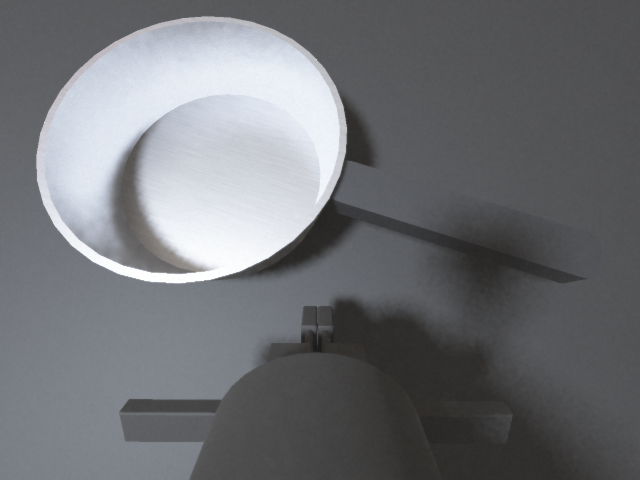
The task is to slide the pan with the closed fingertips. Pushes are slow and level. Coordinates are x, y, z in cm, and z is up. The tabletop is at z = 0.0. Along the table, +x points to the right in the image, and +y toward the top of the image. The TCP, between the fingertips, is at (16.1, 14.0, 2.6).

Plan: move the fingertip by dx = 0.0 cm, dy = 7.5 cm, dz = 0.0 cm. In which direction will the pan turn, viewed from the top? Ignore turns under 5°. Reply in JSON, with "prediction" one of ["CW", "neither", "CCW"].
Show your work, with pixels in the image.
The push goes from (317, 331) to (318, 184).
In the image, it goes mostly up.
The center of mass is at (229, 168). Projected to the push's height, it's at (224, 160).
The push's line passes right of the center of mass.
Pushing up, right of the center of mass, turns it counterclockwise.
Answer: {"prediction": "CCW"}

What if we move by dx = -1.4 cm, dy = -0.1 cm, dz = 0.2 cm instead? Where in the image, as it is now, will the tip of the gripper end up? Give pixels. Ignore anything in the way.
(286, 333)

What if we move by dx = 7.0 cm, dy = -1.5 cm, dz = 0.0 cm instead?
(472, 367)

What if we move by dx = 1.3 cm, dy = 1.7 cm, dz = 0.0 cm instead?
(344, 295)
